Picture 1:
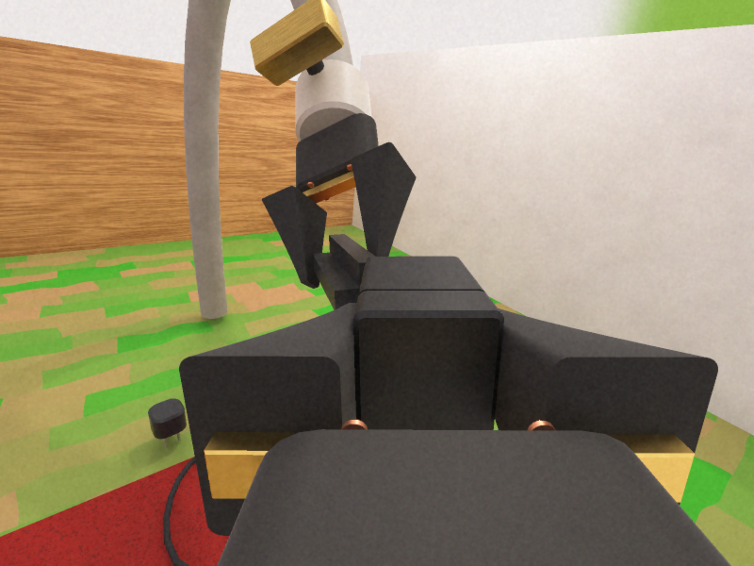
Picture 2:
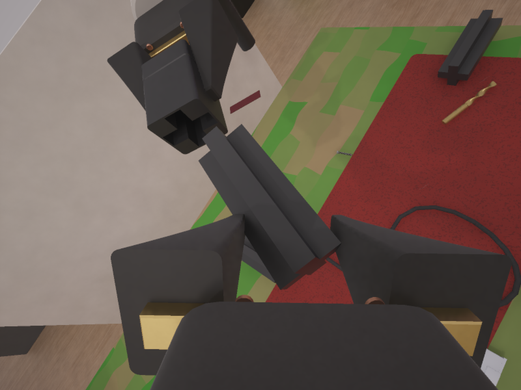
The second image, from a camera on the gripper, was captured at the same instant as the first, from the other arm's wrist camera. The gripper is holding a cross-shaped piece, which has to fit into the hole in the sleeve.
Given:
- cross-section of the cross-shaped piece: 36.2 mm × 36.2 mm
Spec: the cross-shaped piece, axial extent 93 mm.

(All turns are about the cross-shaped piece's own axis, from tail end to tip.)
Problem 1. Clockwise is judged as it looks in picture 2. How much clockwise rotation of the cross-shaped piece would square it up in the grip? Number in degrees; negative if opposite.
24
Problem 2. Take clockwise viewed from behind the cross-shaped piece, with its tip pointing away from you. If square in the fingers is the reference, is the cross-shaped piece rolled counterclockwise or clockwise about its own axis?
counterclockwise
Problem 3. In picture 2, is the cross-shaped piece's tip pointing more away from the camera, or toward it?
away
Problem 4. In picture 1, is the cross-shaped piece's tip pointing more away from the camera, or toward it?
toward
